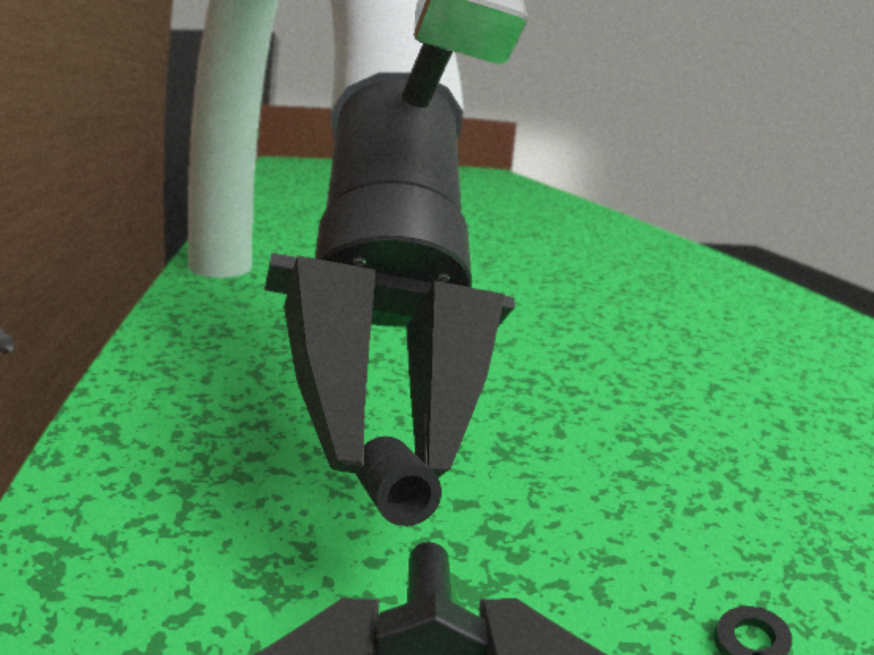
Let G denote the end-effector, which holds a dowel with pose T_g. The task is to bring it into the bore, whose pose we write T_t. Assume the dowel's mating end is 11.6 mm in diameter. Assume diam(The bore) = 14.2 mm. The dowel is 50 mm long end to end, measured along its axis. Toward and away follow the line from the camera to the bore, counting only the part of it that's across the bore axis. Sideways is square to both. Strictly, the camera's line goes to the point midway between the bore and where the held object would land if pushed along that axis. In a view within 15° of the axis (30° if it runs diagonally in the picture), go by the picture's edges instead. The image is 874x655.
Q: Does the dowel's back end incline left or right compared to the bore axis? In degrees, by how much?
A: left, 17°

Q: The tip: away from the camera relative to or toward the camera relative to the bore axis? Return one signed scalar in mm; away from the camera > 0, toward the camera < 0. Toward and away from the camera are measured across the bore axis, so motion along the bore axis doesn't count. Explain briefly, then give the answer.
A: Tip at [428, 557], bore at [409, 496]
Gap along the axis ≈ 18.2 mm
Pushed straight in, it lands at [409, 531]
Its miss has a component of 28.1 px away from the camera
Scale that way ≈ 2.69 px/mm
Offset = 28.1 / 2.69 = 10.4 mm
So: 10.4

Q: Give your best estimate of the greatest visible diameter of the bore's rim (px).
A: 45 px

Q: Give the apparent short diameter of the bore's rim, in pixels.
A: 39 px

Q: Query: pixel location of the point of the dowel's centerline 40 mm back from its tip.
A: [429, 638]

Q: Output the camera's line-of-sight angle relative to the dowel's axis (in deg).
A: 30°

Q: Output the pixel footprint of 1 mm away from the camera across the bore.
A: 2.8

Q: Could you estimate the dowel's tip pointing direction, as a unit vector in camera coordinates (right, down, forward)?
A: [-0.05, -0.01, 1.00]

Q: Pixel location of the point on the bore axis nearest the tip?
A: [429, 520]

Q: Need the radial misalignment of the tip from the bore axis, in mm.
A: 12.6 mm
